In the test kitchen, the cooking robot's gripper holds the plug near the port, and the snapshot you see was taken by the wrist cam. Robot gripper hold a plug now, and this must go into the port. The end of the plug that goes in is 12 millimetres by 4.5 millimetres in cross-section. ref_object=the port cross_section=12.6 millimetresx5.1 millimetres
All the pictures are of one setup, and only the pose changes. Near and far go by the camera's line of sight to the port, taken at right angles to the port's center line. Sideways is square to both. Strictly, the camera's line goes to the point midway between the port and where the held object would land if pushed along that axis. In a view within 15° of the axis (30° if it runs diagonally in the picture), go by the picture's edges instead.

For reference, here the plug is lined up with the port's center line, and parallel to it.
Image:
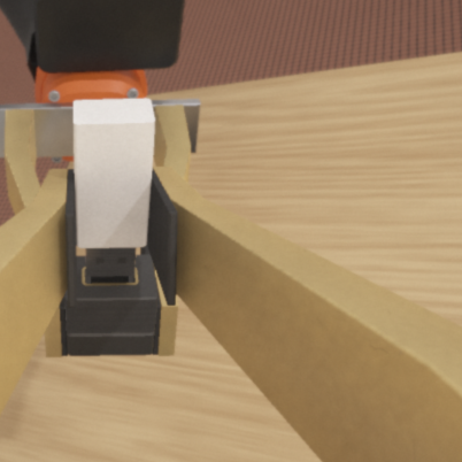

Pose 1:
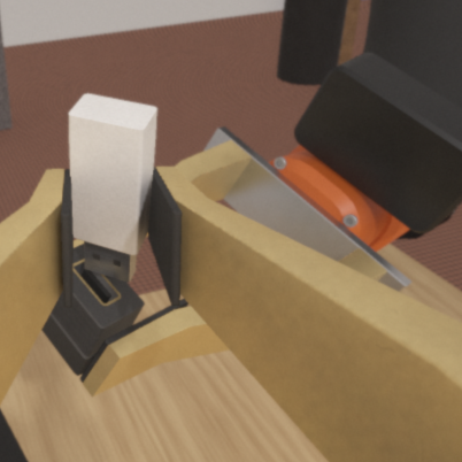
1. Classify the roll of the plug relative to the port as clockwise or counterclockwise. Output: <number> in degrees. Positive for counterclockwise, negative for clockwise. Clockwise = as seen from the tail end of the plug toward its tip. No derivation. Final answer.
26.9
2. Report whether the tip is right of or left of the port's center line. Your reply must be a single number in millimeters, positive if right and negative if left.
1.9
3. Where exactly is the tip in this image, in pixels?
(109, 270)

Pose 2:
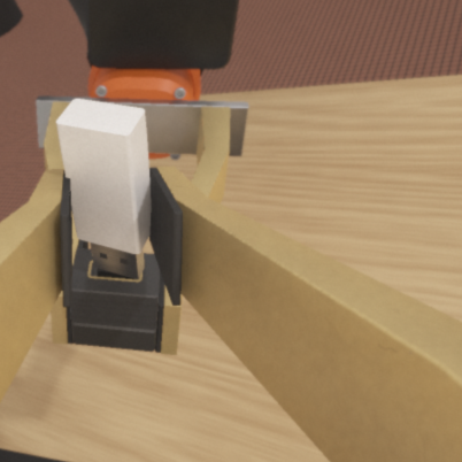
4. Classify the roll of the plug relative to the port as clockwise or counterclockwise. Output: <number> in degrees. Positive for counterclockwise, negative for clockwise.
-17.8
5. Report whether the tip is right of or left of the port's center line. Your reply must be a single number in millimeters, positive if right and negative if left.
0.9
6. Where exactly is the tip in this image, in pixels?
(119, 267)

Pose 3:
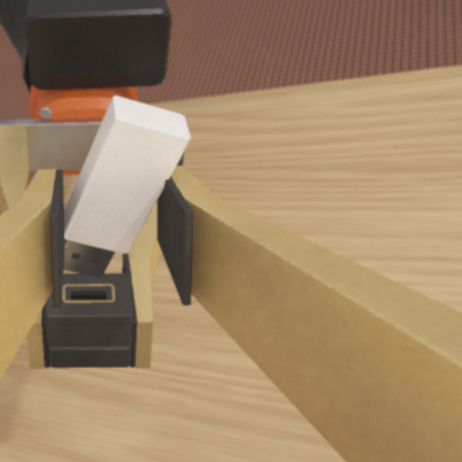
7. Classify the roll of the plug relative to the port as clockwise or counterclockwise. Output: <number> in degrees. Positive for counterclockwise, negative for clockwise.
0.5
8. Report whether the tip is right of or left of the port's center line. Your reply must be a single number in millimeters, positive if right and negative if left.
-2.5
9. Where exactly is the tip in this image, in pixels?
(78, 267)

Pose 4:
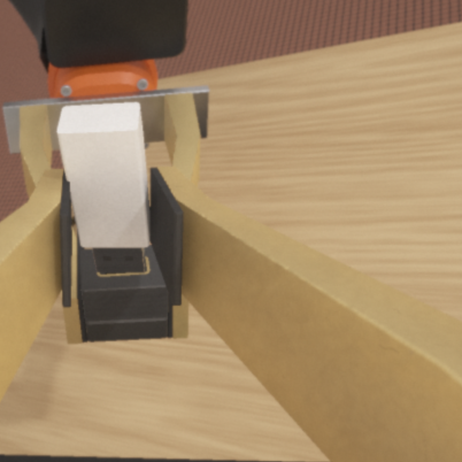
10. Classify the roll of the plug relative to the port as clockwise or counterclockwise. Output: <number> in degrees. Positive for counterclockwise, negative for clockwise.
-8.1
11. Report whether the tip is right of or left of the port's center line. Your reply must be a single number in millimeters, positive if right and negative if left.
-0.4
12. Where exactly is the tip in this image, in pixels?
(121, 266)

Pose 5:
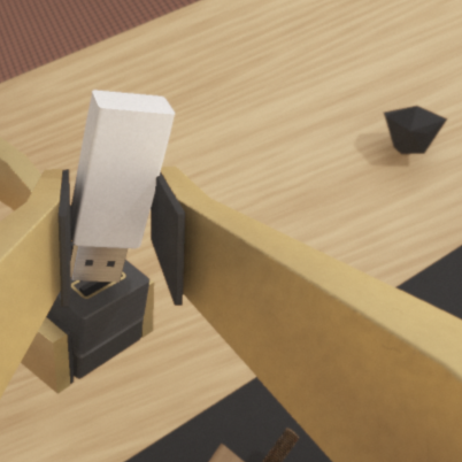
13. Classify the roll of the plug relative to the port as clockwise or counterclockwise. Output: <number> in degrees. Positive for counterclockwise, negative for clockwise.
-31.7
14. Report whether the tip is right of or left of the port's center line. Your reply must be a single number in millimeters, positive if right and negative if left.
-1.1
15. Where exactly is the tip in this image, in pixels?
(94, 275)

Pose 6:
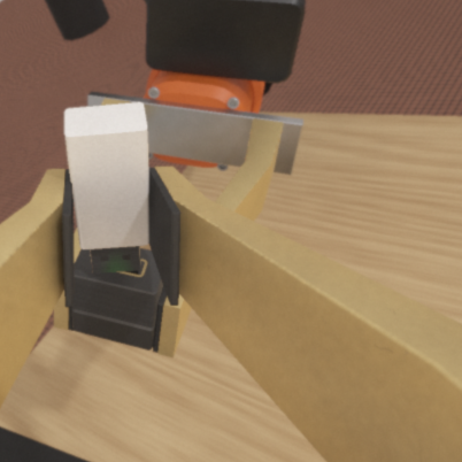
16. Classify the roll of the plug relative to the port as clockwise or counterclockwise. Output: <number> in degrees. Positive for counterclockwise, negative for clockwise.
18.9
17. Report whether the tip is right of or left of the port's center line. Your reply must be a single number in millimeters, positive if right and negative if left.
-0.8
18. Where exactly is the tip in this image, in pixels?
(116, 265)
